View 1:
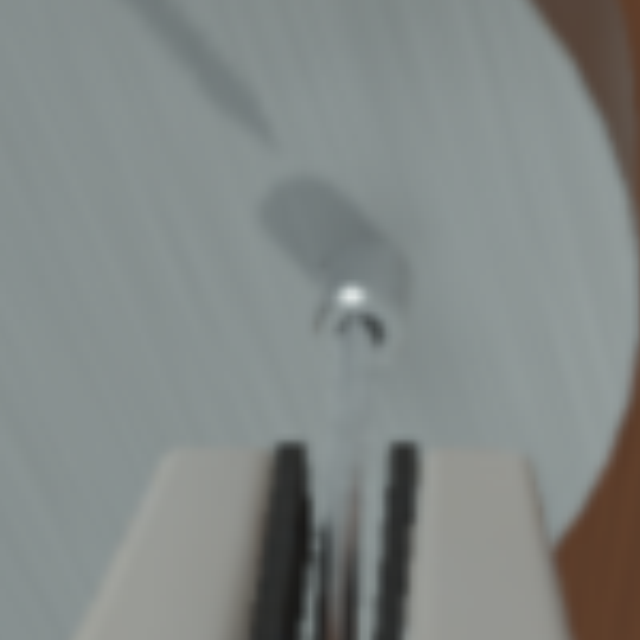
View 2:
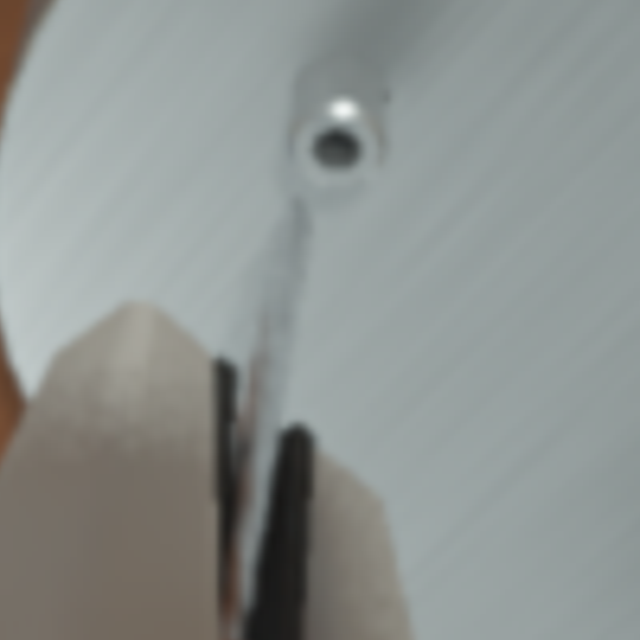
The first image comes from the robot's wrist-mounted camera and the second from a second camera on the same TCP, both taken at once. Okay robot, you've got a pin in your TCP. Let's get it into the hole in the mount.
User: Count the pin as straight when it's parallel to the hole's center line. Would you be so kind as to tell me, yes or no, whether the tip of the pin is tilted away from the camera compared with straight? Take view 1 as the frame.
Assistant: Yes

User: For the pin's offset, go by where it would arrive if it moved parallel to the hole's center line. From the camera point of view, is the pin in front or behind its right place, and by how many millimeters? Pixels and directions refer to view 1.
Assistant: In front, 2.6 mm
